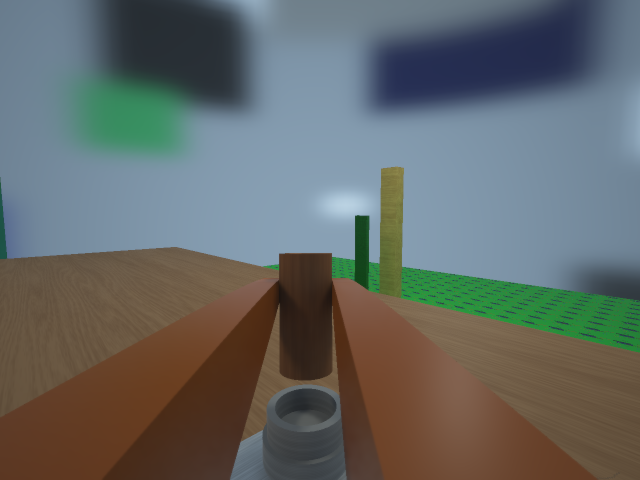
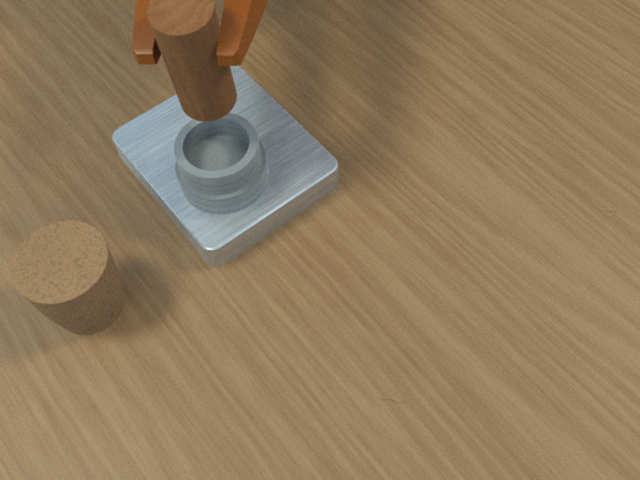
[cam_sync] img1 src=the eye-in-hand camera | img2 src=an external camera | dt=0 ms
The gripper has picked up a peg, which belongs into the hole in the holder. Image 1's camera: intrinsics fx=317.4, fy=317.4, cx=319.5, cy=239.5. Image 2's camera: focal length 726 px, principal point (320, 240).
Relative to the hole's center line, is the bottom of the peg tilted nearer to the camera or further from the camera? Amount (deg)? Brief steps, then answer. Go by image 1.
If it were straight, the peg would be seen about 63° from end-on
It's seen about 69° from end-on
Its upper end leans 69 - 63 = 6° further from the camera, so its bottom points nearer to the camera
Answer: nearer, 6°

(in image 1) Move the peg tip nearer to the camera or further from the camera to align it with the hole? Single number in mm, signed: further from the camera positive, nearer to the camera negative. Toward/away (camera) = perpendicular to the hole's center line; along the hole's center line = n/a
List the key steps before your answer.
Image 1: bottom at (306, 369), hole at (305, 405)
Image 2: bottom at (208, 97), hole at (215, 144)
Let g be the gap along the axis, d the offset away from image 1's camera, and s the offset to the right in image 1
s ≈ 0.2 mm
In image 1 it looks 13.1 mm out along the axis: 0.84 g + 0.54 d = 13.1
In image 2 it looks 17.6 mm out along the axis: 0.65 g - 0.73 d + 0.22 s = 17.6
Solving: g = 19.8 mm, d = -6.5 mm
Answer: 6.5

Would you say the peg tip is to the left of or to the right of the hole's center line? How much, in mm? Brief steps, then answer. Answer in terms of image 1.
Bottom at (306, 369), hole at (305, 405)
Gap along the axis ≈ 19.7 mm
Pushed straight in, it lands at (306, 414)
Its miss has a component of 0.4 px to the right
Scale that way ≈ 2.35 px/mm
Offset = 0.4 / 2.35 = 0.2 mm
Answer: right, 0.2 mm
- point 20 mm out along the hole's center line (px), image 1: (305, 361)
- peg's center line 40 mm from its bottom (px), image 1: (305, 272)
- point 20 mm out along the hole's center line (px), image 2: (207, 110)
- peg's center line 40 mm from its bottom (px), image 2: (185, 25)
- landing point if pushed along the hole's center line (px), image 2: (217, 131)

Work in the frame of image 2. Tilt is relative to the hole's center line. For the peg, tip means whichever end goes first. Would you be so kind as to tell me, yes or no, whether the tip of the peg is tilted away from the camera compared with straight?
Yes

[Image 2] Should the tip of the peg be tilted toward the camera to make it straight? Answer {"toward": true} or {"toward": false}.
{"toward": true}
